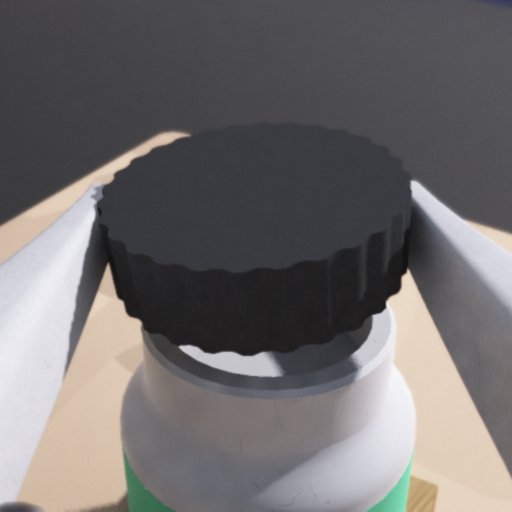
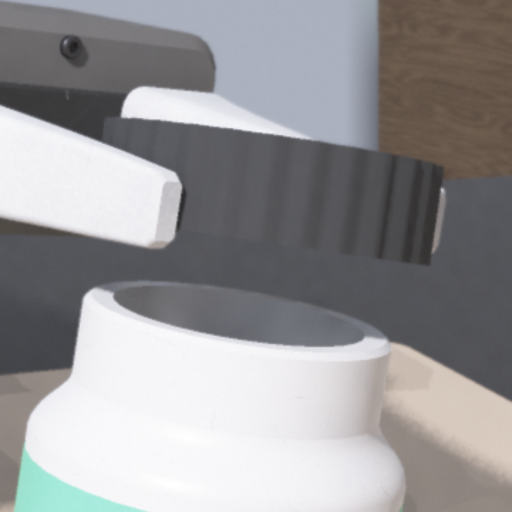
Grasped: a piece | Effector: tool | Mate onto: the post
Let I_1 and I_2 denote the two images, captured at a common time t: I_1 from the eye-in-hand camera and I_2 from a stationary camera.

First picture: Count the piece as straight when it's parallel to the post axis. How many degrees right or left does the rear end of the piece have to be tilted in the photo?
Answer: 4.5° right.
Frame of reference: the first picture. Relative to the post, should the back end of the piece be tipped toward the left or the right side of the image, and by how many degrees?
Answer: Toward the right side, 4.5 degrees
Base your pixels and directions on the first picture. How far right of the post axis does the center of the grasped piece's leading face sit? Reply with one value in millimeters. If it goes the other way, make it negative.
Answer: -2
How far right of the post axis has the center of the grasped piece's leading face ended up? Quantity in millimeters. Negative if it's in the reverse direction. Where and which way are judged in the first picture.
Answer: -2
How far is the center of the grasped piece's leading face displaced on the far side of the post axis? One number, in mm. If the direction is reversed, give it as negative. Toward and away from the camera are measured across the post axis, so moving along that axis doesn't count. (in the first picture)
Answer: 0
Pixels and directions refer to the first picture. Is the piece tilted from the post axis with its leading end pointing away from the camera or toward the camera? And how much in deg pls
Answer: away, 6.3°
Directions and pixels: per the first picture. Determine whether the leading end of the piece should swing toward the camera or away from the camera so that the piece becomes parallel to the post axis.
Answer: toward
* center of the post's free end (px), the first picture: (268,310)
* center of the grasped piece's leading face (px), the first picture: (259,255)
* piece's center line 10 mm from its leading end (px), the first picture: (255,211)
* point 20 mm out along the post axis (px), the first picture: (269,222)
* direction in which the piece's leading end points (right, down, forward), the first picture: [0.08, 0.86, 0.51]
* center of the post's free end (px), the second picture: (238,314)
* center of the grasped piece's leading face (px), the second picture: (259,240)
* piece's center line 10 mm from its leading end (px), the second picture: (268,181)
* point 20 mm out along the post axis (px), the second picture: (257,197)
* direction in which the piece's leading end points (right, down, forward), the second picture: [-0.15, 0.99, -0.02]
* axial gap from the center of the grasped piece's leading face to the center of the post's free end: 13 mm
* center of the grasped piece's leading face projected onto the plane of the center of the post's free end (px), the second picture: (247,315)
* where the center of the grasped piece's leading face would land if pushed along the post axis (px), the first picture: (259,309)
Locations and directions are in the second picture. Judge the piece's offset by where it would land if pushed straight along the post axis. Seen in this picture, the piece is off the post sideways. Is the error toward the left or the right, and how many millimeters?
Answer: Toward the right, 1 mm
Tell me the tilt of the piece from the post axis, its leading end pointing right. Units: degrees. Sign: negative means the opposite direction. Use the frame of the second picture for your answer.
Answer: +0.8
